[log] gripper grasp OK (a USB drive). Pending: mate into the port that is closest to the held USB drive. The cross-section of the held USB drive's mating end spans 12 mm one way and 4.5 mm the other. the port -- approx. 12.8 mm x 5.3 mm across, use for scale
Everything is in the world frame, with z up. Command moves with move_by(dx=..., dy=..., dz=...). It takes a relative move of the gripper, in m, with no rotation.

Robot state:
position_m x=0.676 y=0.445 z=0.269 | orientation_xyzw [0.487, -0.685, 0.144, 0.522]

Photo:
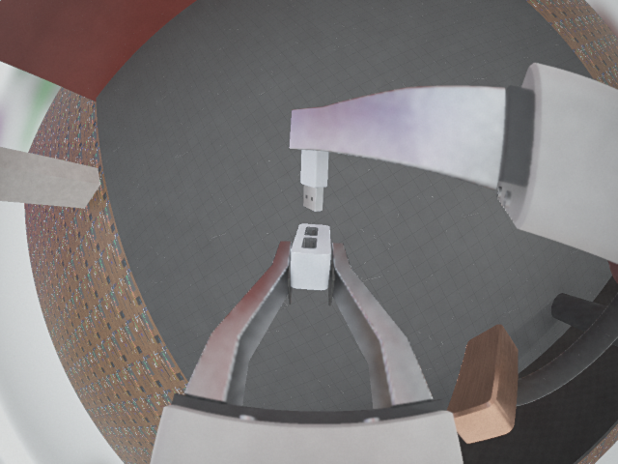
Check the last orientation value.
[0.487, -0.685, 0.144, 0.522]
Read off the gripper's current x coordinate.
0.676
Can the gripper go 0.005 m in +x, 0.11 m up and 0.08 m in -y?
move_by(dx=0.005, dy=-0.080, dz=0.110)
